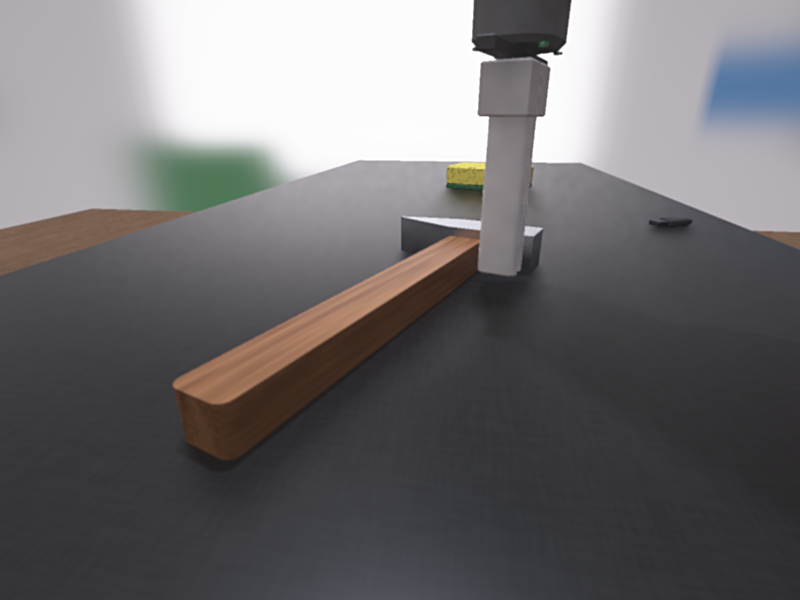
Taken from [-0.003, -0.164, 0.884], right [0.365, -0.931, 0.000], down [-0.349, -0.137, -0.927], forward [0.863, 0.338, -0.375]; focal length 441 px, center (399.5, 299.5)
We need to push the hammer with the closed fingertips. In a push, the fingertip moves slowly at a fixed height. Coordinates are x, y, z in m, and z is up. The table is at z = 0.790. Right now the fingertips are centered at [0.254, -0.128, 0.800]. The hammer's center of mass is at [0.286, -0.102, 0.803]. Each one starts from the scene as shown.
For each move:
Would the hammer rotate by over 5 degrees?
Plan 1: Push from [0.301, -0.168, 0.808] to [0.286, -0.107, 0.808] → No
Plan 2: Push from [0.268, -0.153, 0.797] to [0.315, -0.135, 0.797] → Yes
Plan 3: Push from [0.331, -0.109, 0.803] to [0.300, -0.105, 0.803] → No
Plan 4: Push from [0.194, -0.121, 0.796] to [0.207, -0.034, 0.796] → Yes
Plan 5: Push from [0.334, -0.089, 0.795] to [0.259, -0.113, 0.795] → No
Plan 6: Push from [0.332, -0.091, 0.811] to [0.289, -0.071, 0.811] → Yes
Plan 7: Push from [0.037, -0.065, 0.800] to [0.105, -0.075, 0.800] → No
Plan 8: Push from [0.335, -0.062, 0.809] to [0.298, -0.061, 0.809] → Yes
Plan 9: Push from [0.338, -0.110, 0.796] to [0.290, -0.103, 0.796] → No
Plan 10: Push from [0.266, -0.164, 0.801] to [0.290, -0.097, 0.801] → No
